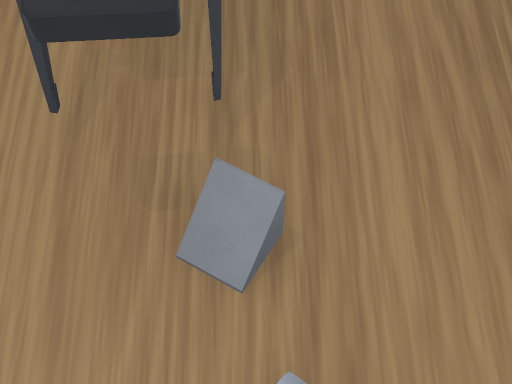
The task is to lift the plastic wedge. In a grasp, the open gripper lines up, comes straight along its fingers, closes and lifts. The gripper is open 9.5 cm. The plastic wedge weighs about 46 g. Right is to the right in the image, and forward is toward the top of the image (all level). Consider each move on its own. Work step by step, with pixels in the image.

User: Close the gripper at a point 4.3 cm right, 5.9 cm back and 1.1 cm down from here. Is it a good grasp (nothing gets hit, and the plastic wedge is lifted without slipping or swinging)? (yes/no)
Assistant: Open fingertips: (122, 199) and (283, 185)
Their height above the table: 1.7 cm
Way in: clear.
The fingers overlap it by 2.3 cm from their tips.
They meet a corner or a slope.
That's too steep for friction to hold.
Answer: no

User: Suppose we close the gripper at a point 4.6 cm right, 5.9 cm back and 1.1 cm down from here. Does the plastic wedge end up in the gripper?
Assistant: Open fingertips: (127, 200) and (288, 187)
Their height above the table: 1.6 cm
Way in: clear.
The fingers overlap it by 2.5 cm from their tips.
They meet a corner or a slope.
That's too steep for friction to hold.
Answer: No
